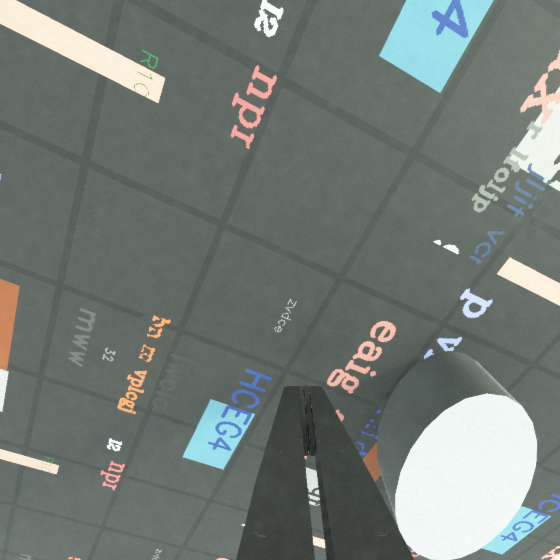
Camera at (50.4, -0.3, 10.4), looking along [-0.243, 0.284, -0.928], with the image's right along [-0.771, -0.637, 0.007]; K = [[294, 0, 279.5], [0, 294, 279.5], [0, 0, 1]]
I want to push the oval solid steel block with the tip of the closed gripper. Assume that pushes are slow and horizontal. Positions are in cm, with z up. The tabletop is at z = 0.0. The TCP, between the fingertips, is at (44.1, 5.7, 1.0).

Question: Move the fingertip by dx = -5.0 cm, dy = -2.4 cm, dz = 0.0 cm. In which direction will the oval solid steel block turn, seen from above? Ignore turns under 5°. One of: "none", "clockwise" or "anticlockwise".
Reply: clockwise
